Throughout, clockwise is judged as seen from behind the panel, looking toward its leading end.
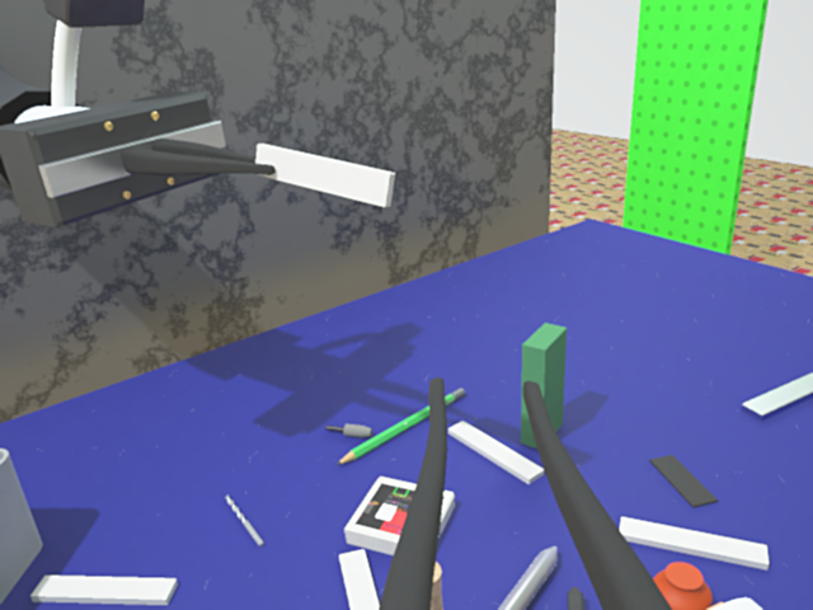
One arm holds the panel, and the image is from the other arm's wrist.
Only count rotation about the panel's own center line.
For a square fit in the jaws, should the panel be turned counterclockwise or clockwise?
clockwise
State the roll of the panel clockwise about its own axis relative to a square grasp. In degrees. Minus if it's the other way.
-15
